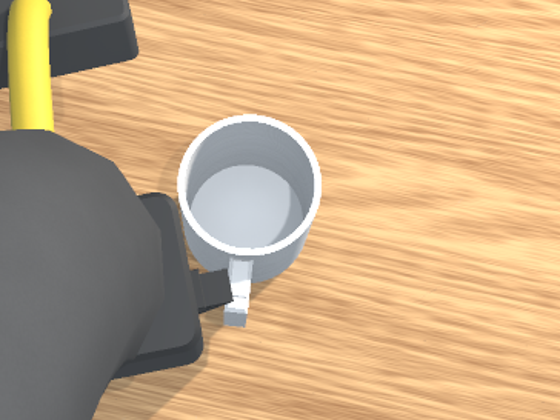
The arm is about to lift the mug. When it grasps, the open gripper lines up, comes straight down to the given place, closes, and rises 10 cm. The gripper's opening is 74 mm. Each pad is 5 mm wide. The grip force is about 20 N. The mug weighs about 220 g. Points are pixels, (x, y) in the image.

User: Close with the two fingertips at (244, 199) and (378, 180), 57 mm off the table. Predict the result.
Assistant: It's held firmly, and lifts cleanly.
